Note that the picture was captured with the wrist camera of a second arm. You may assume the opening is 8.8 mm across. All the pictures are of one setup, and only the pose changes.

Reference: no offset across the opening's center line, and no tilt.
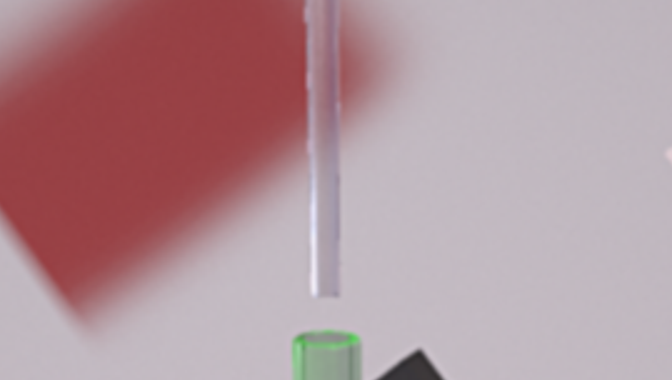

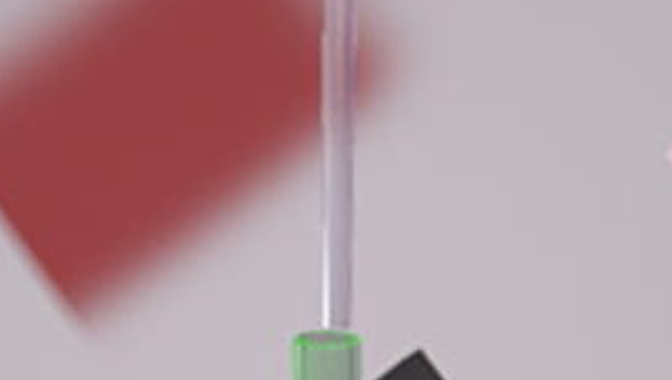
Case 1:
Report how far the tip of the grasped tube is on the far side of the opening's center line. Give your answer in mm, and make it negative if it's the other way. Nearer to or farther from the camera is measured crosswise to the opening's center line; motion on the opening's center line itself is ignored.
-1.5
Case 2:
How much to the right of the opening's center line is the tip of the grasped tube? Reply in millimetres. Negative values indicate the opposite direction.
1.9
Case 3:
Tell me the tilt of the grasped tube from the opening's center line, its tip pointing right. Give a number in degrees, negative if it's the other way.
-1.0
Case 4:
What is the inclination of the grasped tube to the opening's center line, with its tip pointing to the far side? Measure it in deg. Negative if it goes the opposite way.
-3.6

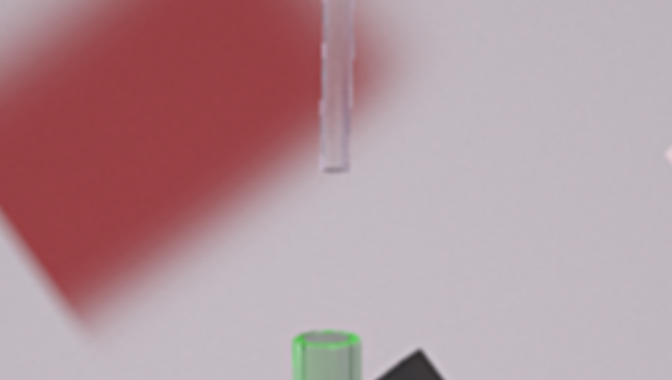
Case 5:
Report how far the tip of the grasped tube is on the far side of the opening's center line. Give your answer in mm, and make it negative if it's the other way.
1.2
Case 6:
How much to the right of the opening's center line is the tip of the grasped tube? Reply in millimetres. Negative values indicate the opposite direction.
1.8
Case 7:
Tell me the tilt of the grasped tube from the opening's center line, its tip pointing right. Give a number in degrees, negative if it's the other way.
-2.0
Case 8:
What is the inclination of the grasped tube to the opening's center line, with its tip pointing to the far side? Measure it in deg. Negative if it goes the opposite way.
-13.8

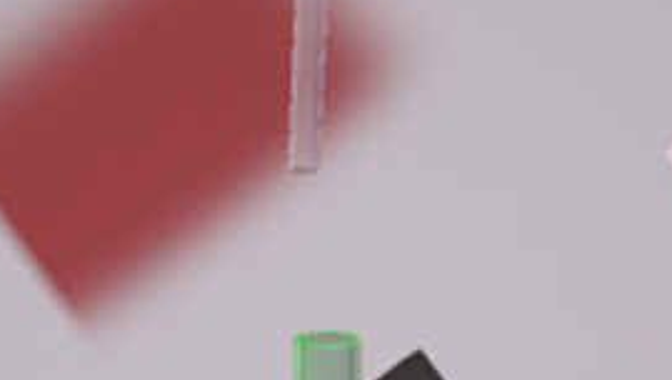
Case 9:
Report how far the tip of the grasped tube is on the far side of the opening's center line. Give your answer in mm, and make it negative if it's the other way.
-0.4
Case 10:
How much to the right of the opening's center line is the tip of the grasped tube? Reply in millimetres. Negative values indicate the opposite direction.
-3.5
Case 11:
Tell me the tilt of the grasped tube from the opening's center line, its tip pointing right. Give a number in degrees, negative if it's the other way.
-3.6
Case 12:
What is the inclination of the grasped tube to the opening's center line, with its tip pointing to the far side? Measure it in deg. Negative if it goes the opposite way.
-14.4
